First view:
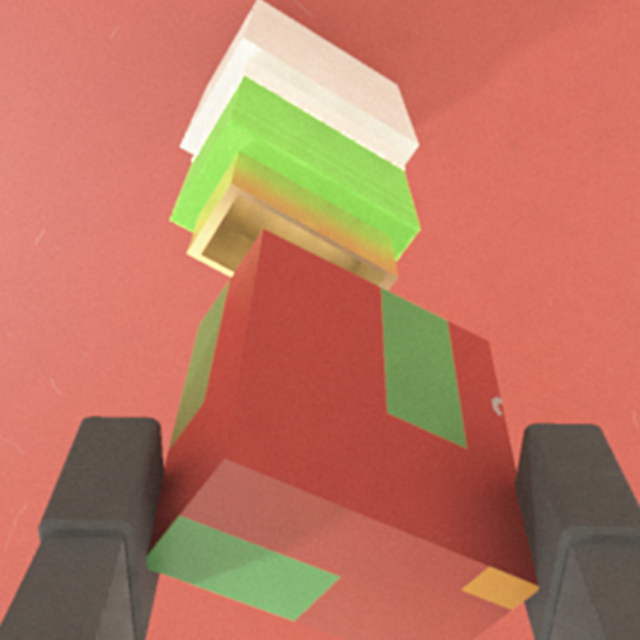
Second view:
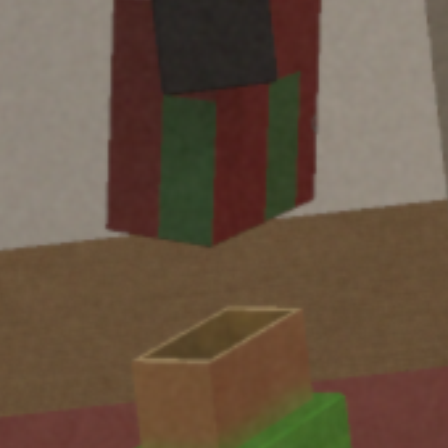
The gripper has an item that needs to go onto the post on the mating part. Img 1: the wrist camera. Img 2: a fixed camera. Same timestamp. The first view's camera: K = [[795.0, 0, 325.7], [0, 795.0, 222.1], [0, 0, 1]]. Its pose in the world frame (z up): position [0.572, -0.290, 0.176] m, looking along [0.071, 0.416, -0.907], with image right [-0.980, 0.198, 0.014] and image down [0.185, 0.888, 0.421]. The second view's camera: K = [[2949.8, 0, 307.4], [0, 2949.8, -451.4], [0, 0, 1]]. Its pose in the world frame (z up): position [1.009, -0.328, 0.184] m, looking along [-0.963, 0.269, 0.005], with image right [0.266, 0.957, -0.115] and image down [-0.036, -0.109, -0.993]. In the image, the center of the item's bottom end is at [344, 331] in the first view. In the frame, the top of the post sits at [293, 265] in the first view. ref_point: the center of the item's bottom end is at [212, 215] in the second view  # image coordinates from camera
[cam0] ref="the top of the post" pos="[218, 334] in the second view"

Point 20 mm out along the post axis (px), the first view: [290, 341]
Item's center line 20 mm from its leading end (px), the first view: [342, 454]
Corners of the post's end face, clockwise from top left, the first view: [230, 183], [398, 277], [351, 340], [187, 253]
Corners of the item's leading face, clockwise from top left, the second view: [105, 230], [213, 185], [314, 200], [211, 248]
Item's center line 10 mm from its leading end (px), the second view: [214, 148]
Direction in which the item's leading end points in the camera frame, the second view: [-0.03, 1.00, 0.03]
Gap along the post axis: 16 mm
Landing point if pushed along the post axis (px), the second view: [225, 321]
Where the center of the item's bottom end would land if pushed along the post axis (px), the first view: [340, 272]
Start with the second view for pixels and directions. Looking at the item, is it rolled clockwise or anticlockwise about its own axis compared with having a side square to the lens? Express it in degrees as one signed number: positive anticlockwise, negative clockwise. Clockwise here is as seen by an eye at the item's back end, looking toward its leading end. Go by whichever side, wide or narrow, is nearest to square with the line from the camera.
-28
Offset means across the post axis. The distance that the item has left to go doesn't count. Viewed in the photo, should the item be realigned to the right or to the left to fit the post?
Left
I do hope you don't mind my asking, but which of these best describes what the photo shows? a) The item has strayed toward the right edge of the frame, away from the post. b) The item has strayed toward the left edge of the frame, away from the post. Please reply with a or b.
a
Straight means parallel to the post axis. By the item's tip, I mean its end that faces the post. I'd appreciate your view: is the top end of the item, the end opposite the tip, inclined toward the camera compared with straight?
Yes
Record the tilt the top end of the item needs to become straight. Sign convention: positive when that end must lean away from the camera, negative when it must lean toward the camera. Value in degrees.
2°
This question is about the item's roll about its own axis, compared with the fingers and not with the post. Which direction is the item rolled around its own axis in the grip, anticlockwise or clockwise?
Clockwise
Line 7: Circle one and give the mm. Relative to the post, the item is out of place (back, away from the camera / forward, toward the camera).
Back, away from the camera, 7 mm
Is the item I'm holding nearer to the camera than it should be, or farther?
It's farther than it should be.
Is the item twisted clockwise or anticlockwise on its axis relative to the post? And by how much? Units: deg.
1° anticlockwise
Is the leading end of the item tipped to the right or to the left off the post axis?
Left
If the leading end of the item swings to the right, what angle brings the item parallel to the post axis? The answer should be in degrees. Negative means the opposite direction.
+8
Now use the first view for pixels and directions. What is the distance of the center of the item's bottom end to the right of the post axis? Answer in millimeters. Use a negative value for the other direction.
+7
